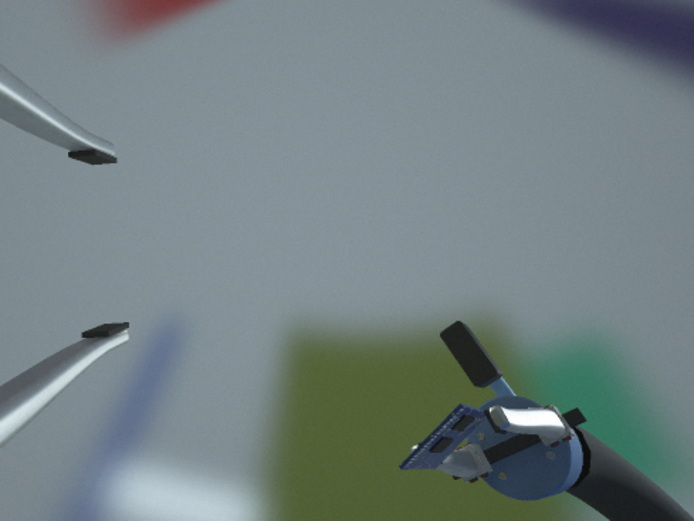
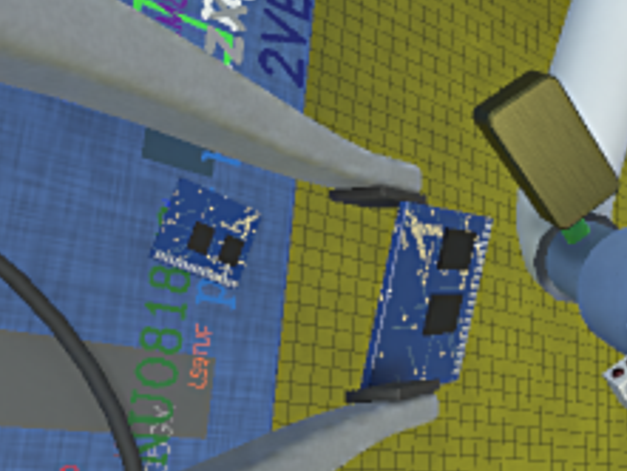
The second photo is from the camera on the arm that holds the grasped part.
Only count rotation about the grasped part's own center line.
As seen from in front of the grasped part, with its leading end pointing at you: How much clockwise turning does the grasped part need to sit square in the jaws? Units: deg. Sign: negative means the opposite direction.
17
